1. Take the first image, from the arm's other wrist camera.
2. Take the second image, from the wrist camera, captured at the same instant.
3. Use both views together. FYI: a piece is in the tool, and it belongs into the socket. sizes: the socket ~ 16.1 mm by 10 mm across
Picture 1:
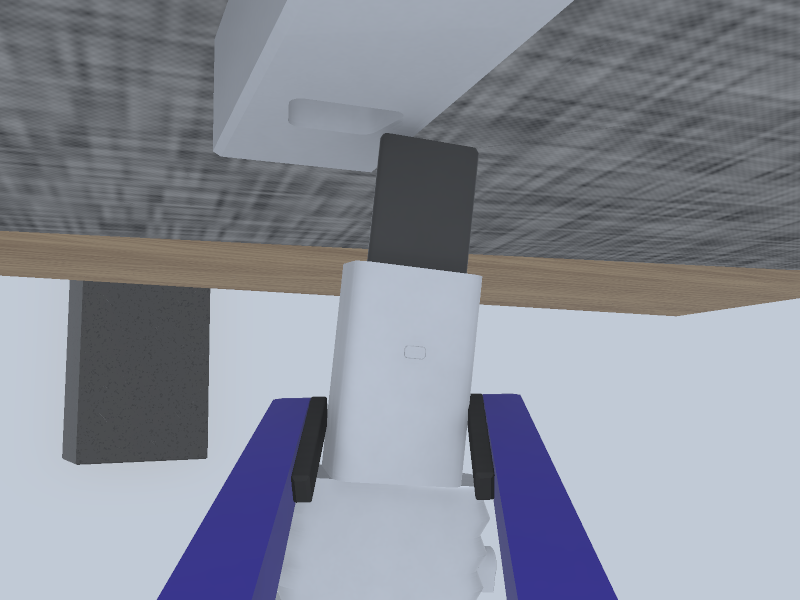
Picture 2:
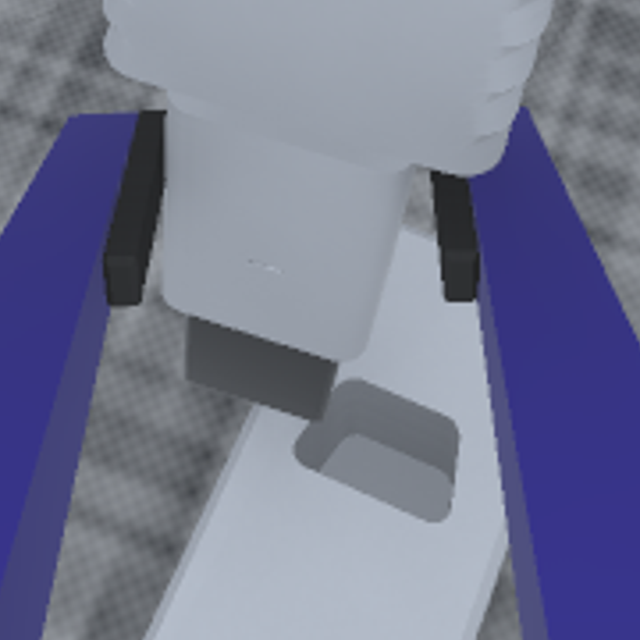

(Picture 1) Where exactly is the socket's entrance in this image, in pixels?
[340, 118]
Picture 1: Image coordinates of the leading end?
[424, 146]
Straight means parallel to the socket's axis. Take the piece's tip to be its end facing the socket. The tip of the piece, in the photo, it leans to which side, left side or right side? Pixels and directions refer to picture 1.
right
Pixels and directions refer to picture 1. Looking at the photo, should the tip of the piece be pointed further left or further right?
It should be pointed further left.
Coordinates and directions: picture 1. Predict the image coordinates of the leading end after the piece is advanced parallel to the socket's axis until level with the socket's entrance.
[424, 134]
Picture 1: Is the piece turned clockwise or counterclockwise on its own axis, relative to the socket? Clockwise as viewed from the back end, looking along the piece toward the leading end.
Counterclockwise
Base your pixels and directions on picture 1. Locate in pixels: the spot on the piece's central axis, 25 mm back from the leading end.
[406, 314]
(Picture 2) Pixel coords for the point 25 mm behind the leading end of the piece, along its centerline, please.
[283, 235]
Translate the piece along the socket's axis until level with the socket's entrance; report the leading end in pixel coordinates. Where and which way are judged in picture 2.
[265, 370]
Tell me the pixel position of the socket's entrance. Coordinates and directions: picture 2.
[384, 444]
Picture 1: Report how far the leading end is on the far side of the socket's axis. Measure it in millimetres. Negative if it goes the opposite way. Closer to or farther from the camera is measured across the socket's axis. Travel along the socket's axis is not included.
6.9
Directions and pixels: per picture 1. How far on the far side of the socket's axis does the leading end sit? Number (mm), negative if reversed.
6.9
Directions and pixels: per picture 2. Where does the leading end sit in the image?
[264, 364]
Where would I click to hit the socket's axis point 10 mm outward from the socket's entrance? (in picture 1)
[340, 187]
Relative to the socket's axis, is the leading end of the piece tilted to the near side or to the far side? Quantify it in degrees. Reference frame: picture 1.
6.4 deg to the near side
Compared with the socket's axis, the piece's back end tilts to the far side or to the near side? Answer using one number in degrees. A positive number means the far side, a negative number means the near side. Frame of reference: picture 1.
6.4
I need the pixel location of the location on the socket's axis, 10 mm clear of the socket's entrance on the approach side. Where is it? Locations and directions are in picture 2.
[384, 412]
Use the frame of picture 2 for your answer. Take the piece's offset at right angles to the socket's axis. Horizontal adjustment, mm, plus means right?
11.0 mm
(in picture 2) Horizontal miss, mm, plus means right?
-11.0 mm
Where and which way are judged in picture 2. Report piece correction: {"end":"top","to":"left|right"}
{"end":"top","to":"left"}
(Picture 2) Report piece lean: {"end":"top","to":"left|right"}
{"end":"top","to":"right"}
